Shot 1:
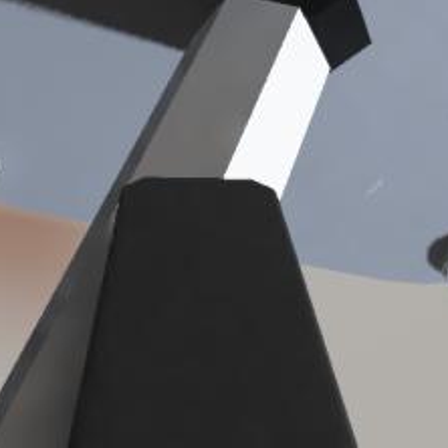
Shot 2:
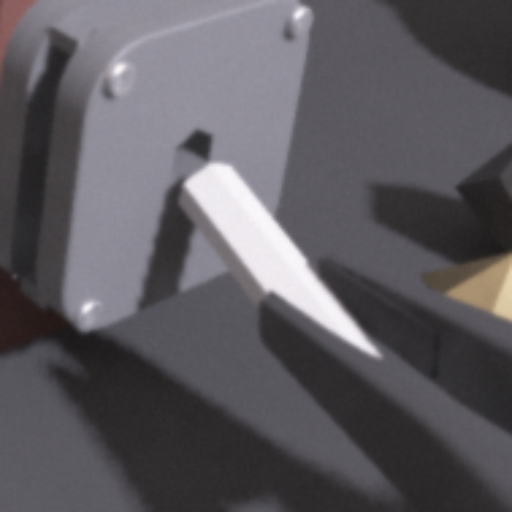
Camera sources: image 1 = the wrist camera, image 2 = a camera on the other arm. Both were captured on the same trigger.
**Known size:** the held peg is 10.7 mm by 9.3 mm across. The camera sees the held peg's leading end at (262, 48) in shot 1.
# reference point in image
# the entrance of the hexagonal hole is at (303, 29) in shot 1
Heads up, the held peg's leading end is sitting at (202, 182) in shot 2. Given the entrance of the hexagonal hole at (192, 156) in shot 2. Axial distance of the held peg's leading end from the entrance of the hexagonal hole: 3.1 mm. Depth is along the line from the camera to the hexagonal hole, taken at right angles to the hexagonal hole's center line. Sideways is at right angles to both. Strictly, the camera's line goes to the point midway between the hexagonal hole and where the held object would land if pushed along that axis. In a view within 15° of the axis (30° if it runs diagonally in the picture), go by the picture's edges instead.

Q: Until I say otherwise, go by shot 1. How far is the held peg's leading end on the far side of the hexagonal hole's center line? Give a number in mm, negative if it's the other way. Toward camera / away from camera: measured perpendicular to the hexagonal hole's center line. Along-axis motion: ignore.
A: -1

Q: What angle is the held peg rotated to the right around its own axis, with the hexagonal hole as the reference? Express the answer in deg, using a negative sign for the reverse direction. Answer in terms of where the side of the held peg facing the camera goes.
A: -12

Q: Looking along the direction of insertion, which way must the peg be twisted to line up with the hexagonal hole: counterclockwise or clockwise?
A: clockwise

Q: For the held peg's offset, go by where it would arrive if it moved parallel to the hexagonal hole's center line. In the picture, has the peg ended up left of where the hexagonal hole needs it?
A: Yes

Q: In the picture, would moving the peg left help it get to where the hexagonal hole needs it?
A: No

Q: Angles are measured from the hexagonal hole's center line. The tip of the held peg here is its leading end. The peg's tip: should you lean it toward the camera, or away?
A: toward

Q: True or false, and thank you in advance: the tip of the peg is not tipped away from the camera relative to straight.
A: False
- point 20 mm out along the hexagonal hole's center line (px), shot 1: (319, 242)
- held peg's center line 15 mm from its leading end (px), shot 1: (206, 167)
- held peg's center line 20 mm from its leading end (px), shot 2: (274, 274)
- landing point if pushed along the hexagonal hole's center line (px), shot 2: (189, 173)
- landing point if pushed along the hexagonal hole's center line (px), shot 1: (260, 20)
